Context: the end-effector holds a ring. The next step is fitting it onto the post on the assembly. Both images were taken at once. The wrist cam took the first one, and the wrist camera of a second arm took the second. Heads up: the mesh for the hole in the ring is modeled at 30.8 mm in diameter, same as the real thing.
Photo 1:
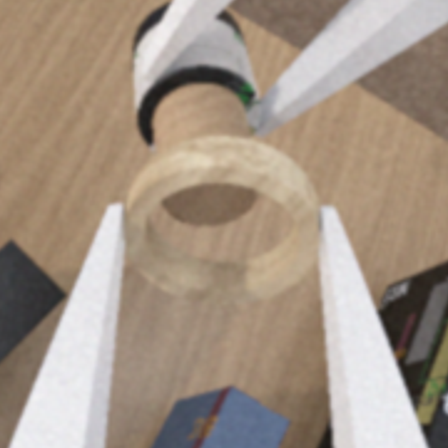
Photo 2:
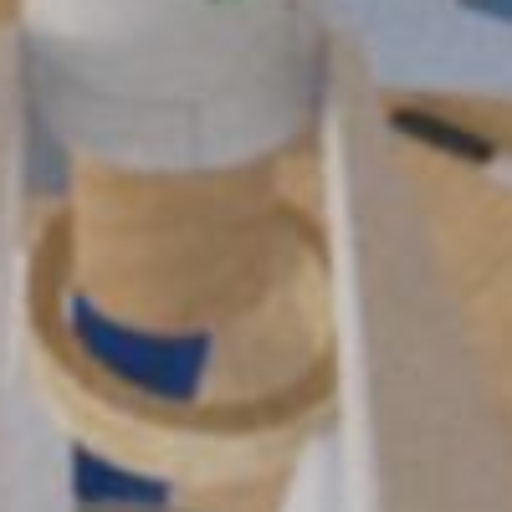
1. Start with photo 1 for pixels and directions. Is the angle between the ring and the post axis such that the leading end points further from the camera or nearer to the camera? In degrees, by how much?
2° further
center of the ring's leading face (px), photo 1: [223, 210]
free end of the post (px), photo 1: [211, 194]
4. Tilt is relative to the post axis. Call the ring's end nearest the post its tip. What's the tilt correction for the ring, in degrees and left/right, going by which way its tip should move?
9° left
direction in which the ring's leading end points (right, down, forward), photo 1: [0.07, -0.67, 0.74]
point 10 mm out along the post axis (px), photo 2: [174, 337]
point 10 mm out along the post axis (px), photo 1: [216, 228]
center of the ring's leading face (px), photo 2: [198, 293]
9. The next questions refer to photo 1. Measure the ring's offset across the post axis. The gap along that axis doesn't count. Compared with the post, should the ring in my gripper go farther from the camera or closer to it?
It should go closer to the camera.
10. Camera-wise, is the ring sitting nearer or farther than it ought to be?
farther
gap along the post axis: 3.1 mm
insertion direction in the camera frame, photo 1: [-0.09, -0.67, 0.74]
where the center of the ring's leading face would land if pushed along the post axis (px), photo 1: [221, 199]
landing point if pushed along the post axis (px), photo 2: [198, 273]
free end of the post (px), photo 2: [174, 274]
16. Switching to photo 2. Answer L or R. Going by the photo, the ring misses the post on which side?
R
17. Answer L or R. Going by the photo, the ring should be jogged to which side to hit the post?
L
